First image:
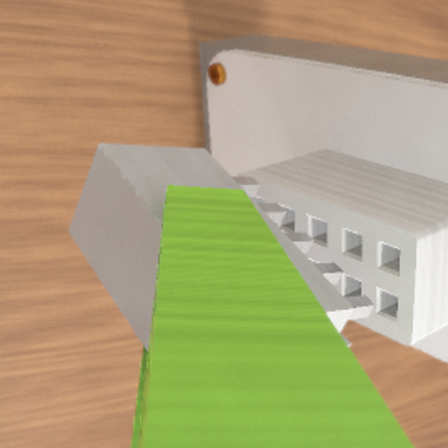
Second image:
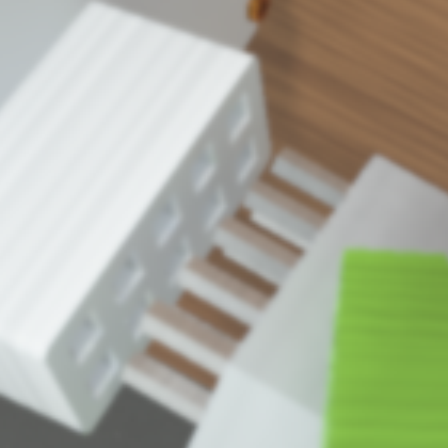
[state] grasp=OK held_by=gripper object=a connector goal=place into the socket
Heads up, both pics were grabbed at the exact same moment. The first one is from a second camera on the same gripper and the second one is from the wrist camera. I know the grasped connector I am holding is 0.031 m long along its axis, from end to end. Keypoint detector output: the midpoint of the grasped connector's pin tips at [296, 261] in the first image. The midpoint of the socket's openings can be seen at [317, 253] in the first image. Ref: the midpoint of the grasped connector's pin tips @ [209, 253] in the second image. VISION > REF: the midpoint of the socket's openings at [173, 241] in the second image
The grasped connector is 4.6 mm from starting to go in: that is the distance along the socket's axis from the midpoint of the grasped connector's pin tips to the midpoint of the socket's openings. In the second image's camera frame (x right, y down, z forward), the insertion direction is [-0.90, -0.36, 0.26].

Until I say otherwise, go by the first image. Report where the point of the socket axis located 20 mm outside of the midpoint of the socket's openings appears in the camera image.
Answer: [223, 289]
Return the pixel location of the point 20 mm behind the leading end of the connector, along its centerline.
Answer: [201, 267]
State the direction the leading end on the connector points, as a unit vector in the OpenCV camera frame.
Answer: [0.81, 0.00, 0.58]
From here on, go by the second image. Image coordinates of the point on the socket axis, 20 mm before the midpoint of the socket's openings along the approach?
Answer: [333, 307]
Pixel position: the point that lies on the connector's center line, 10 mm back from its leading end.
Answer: [287, 298]
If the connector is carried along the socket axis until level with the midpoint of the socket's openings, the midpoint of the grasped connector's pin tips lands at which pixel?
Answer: [173, 239]
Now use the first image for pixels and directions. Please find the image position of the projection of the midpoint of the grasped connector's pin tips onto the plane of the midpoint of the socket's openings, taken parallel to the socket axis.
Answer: [316, 253]
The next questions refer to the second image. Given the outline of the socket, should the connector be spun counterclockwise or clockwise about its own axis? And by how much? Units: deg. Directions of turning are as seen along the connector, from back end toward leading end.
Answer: 22 degrees counterclockwise
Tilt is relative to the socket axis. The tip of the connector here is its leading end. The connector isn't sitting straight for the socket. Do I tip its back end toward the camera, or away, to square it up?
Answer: Toward
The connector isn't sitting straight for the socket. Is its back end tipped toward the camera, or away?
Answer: Away
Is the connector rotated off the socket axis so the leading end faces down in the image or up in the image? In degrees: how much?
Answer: 8 degrees up
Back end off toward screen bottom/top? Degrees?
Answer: Toward screen bottom, 8°
